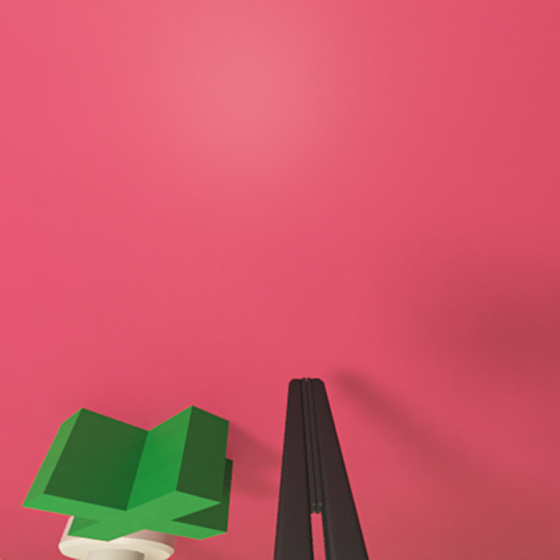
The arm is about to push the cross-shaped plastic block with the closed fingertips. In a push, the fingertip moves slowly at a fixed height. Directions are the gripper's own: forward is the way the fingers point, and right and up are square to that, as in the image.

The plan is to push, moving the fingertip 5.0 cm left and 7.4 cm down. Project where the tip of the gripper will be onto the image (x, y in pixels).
(190, 469)

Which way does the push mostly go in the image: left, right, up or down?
left

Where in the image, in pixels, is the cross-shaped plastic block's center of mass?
(146, 479)

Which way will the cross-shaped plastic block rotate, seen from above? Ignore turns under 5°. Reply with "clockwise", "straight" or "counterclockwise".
clockwise

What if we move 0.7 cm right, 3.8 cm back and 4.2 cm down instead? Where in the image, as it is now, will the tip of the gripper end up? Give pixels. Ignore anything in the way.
(327, 557)
